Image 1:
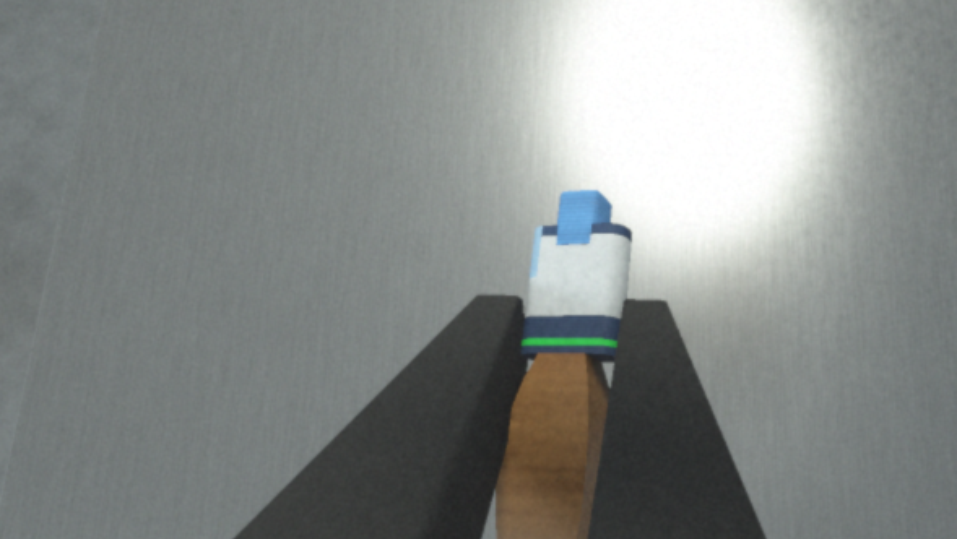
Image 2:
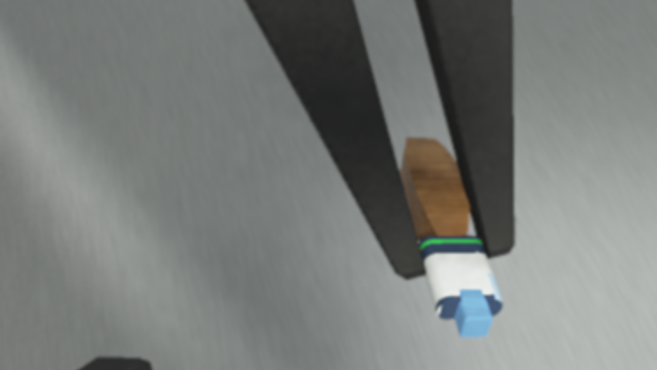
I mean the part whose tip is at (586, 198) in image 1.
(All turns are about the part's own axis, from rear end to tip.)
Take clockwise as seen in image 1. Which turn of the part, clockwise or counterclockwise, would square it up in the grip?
Clockwise
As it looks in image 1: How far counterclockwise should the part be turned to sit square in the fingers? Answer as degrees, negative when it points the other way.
-17
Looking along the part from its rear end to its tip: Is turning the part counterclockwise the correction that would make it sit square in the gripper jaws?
No
